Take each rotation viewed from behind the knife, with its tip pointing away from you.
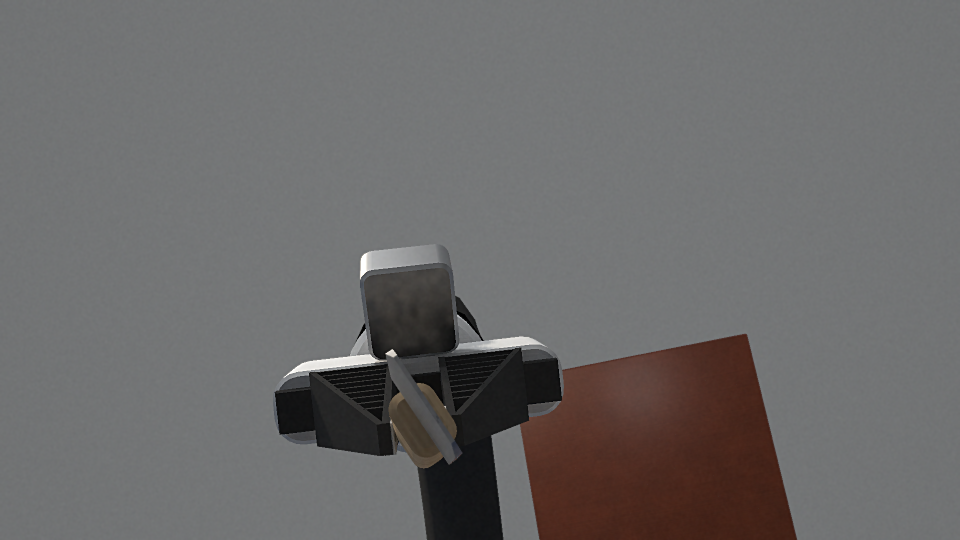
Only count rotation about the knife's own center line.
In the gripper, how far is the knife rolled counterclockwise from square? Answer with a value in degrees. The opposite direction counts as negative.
-27.6

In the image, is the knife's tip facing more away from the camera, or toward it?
toward
